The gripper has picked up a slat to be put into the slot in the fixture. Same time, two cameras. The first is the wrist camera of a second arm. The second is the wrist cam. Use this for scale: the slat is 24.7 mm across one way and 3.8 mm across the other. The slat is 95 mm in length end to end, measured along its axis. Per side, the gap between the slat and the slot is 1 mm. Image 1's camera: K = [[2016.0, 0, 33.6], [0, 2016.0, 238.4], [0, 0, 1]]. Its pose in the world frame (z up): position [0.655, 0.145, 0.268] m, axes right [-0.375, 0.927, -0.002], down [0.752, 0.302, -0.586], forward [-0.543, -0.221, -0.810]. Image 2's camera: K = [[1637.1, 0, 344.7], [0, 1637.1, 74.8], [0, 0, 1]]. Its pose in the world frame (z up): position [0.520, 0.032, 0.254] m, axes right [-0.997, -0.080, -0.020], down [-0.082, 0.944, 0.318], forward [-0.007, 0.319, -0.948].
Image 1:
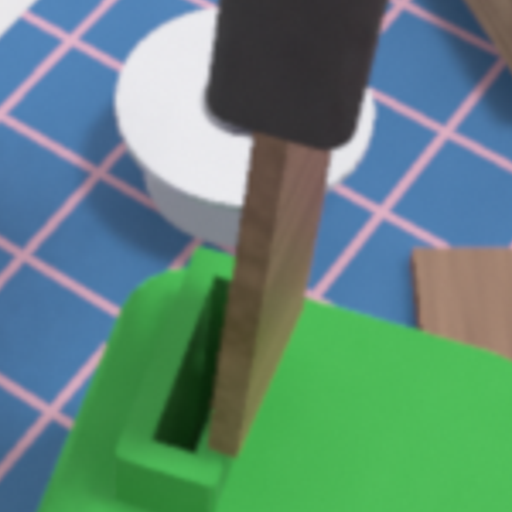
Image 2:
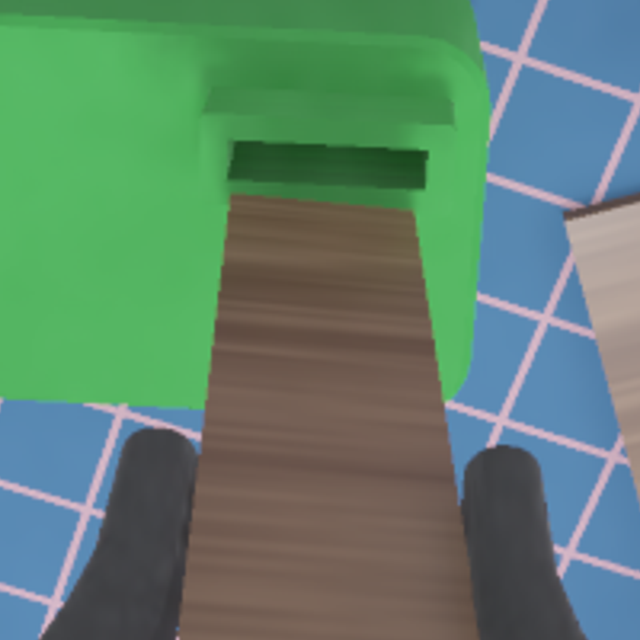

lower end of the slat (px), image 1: [256, 378]
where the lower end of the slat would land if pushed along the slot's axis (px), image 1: [255, 380]
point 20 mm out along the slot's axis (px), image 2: [322, 226]
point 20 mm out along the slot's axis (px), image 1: [216, 271]
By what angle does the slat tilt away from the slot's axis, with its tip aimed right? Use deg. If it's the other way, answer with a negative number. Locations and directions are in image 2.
-2
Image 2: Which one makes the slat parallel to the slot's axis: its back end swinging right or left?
left
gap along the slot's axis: 0.7 mm
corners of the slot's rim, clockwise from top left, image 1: [214, 274], [257, 286], [195, 455], [150, 440]
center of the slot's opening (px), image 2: [327, 165]
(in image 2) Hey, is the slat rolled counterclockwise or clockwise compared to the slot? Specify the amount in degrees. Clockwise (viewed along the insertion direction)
clockwise, 4 degrees
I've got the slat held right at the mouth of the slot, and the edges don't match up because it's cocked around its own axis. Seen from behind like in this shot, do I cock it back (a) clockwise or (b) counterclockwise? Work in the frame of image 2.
b
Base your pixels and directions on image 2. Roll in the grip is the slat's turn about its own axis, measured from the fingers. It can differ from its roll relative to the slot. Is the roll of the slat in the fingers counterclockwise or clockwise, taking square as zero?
clockwise
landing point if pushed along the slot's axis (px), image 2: [321, 212]
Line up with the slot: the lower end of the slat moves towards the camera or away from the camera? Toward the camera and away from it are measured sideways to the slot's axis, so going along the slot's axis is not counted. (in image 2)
towards
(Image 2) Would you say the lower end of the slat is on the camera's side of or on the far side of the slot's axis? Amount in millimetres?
far side, 6.8 mm
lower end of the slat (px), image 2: [320, 214]
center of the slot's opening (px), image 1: [205, 361]
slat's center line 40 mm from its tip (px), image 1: [290, 173]
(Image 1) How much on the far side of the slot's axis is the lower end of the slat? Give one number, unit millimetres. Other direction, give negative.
-1.7
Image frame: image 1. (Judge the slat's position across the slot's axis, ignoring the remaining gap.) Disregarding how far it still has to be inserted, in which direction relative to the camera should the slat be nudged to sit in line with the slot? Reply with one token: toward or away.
away
